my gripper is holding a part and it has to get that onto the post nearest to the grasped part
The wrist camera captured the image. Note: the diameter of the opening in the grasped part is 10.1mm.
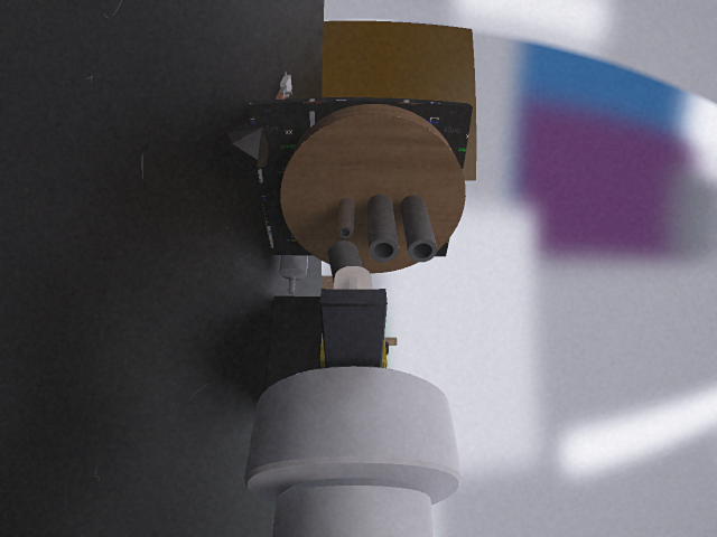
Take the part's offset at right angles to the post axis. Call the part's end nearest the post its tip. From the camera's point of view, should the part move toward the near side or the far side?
Toward the near side.
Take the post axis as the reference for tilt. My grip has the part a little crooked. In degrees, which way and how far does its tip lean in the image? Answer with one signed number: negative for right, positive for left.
11.2°
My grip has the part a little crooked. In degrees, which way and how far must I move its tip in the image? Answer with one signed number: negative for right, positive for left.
-11.2°
